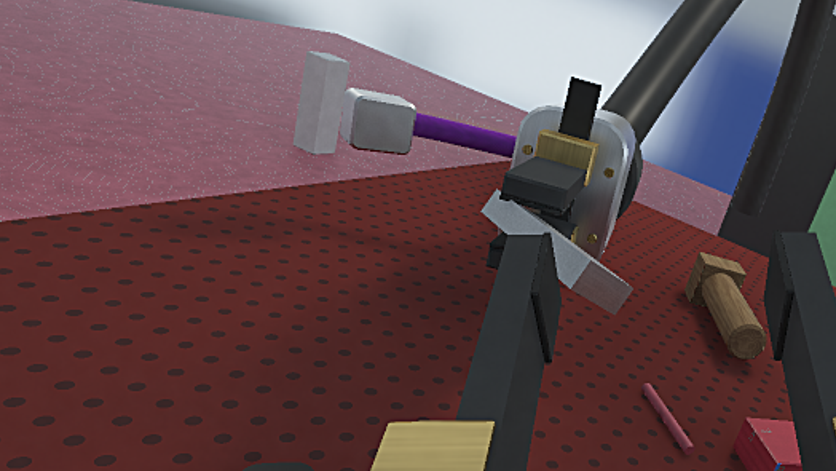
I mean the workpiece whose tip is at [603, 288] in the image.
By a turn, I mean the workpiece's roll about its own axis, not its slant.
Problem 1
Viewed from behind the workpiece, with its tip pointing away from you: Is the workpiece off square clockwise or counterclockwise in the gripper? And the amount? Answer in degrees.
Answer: 26° counterclockwise

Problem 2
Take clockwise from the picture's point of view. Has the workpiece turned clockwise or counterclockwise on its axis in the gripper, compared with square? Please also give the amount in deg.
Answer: 26° clockwise

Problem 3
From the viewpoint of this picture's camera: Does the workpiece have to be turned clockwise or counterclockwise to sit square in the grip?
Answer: Counterclockwise

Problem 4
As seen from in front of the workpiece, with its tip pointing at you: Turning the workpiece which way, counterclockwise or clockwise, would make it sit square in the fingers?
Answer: Counterclockwise
